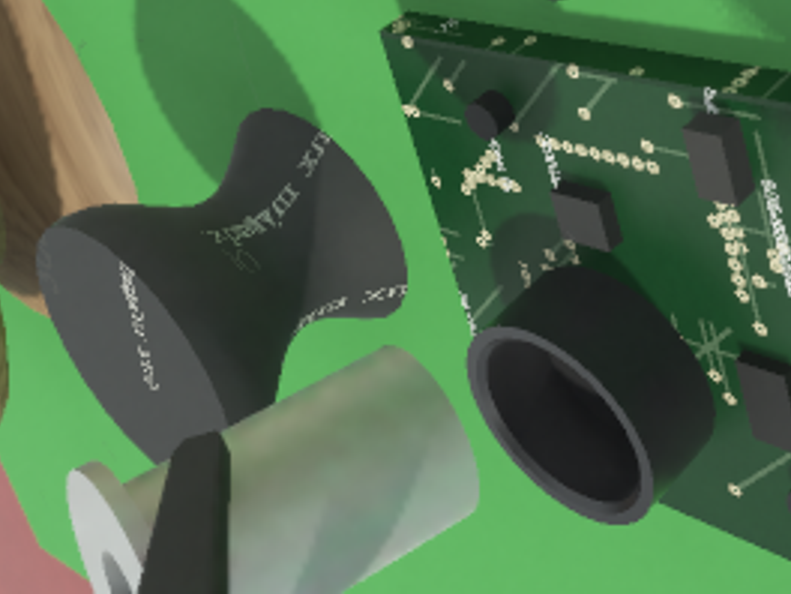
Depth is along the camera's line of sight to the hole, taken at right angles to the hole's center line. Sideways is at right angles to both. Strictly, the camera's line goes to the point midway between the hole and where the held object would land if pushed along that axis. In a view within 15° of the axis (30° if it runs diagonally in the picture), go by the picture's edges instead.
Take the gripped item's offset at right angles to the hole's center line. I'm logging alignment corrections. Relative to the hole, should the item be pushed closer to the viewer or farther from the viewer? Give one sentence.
It should be pushed farther from the viewer.
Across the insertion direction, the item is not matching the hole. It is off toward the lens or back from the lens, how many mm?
Toward the lens, 19.0 mm.
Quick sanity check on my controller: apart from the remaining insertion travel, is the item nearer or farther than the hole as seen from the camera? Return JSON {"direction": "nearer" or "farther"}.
{"direction": "nearer"}
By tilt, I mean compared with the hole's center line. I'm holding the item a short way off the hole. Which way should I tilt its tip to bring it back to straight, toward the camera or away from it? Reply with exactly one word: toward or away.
away
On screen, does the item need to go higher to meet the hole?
No
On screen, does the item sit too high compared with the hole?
Yes
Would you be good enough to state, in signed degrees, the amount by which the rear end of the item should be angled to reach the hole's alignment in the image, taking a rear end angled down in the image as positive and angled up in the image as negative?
+12°
